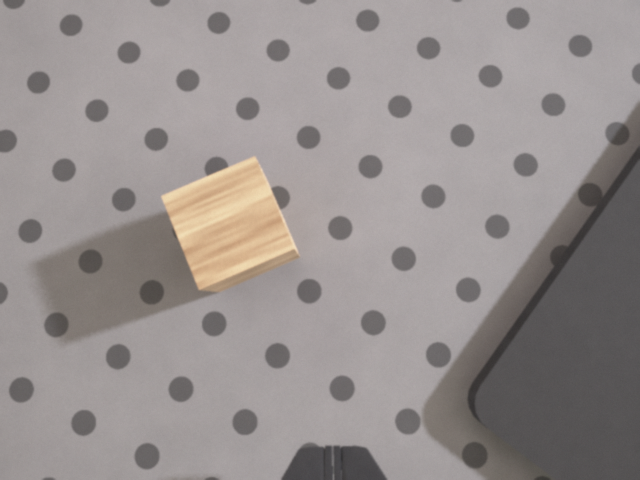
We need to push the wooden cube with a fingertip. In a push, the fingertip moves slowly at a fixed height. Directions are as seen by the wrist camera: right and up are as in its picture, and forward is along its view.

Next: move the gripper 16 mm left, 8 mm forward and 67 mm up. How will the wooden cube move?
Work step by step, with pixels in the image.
The push goes from [332, 452] to [272, 195].
In the image, it goes mostly up.
The center of mass is at [236, 229]. Projected to the push's height, it's at [230, 224].
The push's line passes right of the center of mass.
Pushing up, right of the center of mass, turns it counterclockwise.
Answer: It slides, and turns counterclockwise by about 35° (seen from above).

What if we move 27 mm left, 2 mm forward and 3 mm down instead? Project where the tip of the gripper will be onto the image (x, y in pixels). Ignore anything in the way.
[227, 462]

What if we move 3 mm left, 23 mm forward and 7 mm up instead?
[319, 400]

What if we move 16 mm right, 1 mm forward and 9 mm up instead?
[395, 415]
